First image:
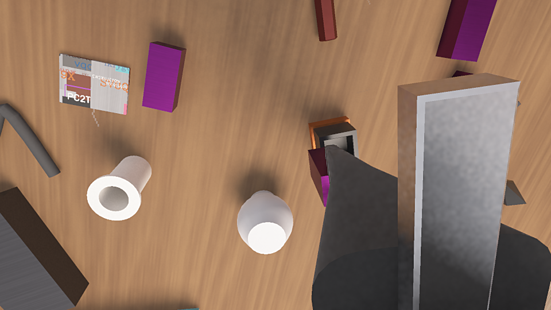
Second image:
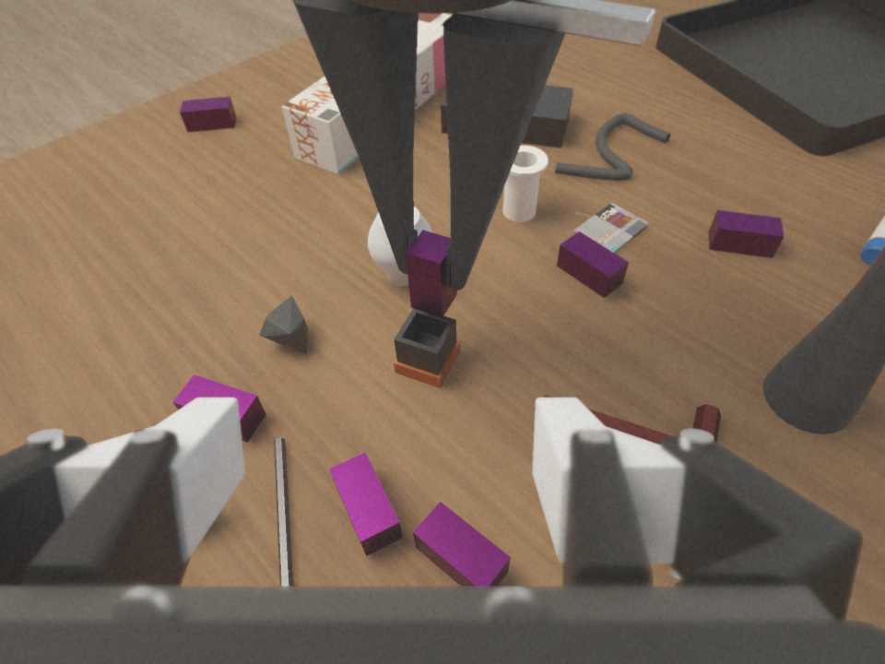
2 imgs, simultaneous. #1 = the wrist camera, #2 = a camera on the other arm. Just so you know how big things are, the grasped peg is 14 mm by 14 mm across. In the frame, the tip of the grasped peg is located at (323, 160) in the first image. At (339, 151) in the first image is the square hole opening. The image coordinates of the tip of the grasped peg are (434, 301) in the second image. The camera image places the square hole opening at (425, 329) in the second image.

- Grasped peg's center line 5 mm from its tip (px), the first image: (325, 164)
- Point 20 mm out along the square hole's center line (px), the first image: (351, 167)
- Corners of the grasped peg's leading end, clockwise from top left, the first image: (307, 149), (336, 145), (338, 171), (310, 175)
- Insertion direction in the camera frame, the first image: [-0.09, -0.37, 0.92]
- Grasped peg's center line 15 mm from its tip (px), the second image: (432, 274)
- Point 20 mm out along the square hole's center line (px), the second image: (422, 295)
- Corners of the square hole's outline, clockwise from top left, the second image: (416, 312), (448, 322), (434, 347), (401, 336)
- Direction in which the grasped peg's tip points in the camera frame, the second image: [0.02, 0.63, 0.77]
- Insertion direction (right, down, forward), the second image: [0.03, 0.63, 0.78]
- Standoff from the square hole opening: 0.67 cm
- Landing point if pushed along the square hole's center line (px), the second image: (434, 312)
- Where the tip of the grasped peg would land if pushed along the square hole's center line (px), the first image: (320, 155)

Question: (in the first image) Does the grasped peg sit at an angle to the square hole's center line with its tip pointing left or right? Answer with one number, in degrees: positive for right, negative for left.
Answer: 0

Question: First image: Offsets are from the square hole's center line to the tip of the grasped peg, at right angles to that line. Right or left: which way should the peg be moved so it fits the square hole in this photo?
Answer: right

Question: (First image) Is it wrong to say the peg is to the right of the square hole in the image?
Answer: Yes

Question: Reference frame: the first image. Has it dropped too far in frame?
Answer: Yes

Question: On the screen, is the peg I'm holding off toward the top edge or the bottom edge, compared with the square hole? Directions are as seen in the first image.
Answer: bottom

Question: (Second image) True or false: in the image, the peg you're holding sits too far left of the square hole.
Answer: False

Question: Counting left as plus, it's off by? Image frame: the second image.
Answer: -4.4 mm
